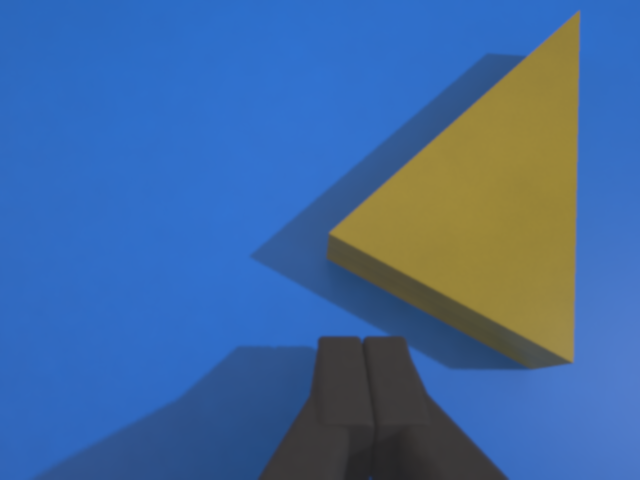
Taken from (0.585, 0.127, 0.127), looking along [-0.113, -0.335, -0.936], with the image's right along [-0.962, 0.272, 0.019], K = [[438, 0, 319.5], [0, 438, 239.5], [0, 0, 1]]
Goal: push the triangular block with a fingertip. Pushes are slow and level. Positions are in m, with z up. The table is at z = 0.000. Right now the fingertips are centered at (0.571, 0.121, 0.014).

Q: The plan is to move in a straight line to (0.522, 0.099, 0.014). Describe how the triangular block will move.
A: It slides, and turns counterclockwise by about 20° (seen from above).

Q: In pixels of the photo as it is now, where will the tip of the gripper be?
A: (502, 239)
